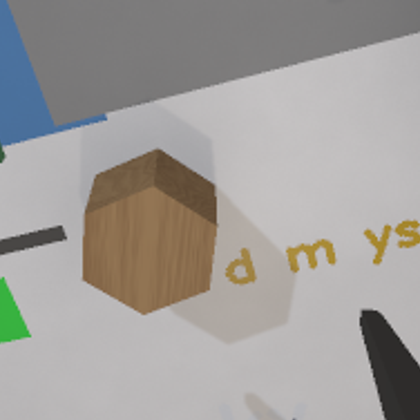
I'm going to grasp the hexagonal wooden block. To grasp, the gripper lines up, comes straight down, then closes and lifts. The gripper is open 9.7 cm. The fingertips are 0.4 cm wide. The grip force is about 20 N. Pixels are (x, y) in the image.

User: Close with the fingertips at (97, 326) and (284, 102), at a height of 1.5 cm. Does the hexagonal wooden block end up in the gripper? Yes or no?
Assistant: Yes
